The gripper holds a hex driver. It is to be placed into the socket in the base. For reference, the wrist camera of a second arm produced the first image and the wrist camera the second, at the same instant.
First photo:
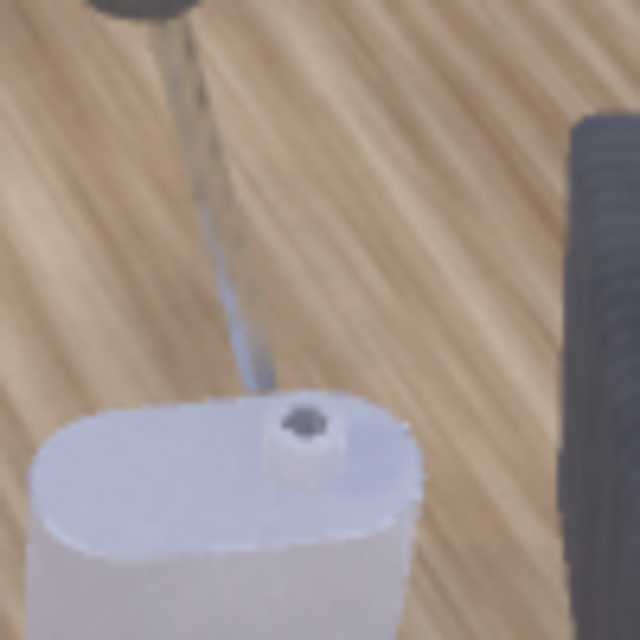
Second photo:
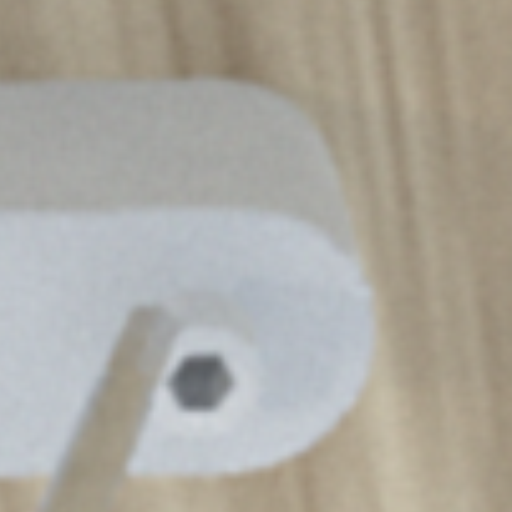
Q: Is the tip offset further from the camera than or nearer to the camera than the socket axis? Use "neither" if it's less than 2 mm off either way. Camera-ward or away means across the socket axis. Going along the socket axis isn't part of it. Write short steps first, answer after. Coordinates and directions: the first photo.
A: The first photo: tip at (262, 381), socket at (306, 421)
The second photo: tip at (152, 328), socket at (200, 383)
Let g be the gap along the axis, d the offset away from the first photo's camera, and s the offset to the right in the first photo
s ≈ -4.9 mm
In the first photo it looks 3.5 mm out along the axis: 0.69 g + 0.73 d + 0.01 s = 3.5
In the second photo it looks -4.2 mm out along the axis: 0.47 g - 0.77 d + 0.43 s = -4.2
Solving: g = 1.4 mm, d = 3.6 mm
So: Further
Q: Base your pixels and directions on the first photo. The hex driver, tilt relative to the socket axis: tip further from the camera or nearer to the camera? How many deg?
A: Further, 4°
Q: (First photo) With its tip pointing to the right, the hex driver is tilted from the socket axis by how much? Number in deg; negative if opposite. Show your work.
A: Tip at (262, 381)
50 mm back along its center line: (168, 25)
If it were straight, that would be at (304, 3)
The difference has a component of 131.1 px to the left
At about 10.9 px/mm, that's 131.1 / 10.9 = 12.0 mm
Its rear end leans asin(12.0 / 50) = 14° that way, so its tip points to the right
So: +14
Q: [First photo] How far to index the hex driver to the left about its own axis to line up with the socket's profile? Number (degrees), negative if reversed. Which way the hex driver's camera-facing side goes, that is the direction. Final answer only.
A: +10
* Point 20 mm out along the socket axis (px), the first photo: (323, 282)
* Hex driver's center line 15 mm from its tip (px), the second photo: (107, 430)
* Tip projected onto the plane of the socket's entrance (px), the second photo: (150, 319)
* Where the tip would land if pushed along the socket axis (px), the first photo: (261, 390)
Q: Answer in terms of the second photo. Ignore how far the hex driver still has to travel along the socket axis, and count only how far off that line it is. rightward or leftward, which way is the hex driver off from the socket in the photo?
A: leftward
